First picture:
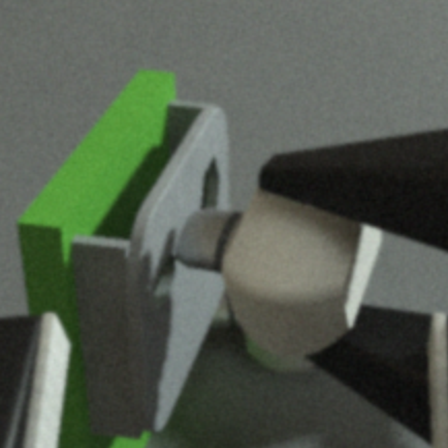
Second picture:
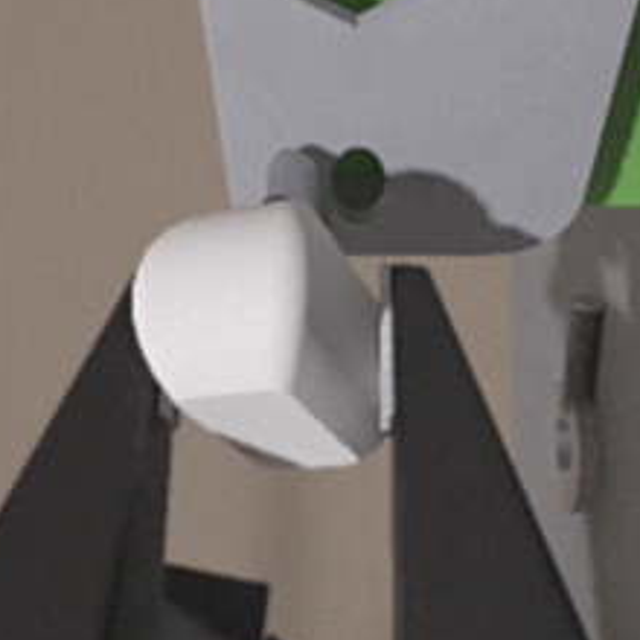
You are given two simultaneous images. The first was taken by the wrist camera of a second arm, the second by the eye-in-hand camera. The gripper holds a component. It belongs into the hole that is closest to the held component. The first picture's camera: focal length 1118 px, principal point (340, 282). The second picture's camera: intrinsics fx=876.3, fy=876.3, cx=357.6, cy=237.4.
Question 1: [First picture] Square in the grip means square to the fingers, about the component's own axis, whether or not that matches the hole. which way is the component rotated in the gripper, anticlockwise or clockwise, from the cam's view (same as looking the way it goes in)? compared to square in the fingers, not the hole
anticlockwise
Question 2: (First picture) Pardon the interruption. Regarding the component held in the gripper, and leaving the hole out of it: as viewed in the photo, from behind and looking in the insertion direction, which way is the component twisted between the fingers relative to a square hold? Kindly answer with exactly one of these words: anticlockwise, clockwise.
anticlockwise
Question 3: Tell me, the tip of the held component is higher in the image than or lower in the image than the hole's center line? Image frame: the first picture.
Higher
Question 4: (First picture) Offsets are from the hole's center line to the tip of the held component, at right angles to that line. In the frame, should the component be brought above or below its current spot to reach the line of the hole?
Below
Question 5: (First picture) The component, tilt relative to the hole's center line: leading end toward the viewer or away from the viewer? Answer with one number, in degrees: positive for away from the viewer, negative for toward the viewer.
9
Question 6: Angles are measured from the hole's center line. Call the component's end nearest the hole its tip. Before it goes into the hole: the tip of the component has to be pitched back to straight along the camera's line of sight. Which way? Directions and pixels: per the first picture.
Toward the lens
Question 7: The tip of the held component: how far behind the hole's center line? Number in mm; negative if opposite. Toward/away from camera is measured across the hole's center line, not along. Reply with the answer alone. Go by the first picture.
0.5
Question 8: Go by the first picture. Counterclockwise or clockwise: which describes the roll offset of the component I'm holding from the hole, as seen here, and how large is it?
Counterclockwise, 20°.
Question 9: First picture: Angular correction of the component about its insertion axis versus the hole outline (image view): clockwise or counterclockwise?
clockwise
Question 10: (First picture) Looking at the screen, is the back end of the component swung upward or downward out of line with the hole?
downward
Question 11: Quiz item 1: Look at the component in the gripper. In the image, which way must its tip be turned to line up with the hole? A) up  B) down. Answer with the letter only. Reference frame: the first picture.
B
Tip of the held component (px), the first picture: (186, 235)
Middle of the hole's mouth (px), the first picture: (165, 281)
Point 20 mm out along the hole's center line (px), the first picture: (252, 291)
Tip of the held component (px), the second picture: (301, 175)
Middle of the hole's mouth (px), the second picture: (358, 187)
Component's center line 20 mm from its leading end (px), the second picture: (288, 288)
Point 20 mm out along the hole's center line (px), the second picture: (358, 284)
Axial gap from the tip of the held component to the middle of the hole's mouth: 3.6 mm
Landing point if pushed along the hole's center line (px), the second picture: (302, 159)
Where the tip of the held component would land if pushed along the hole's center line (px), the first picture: (171, 233)
